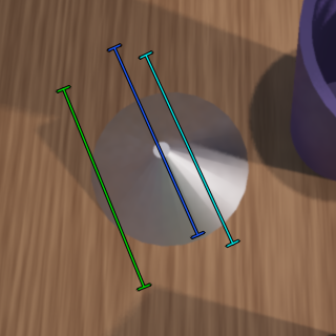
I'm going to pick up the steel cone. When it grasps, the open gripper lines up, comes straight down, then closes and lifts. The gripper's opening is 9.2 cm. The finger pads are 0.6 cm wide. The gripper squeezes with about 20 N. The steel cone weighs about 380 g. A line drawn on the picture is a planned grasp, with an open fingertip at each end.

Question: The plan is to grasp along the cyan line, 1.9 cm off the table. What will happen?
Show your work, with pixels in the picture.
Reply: Open fingertips: (145, 55) and (232, 243)
Way in: clear.
The fingers overlap it by 0.8 cm from their tips.
They meet a corner or a slope.
That's too steep for friction to hold.
Answer: It slips out of the fingers as they lift.
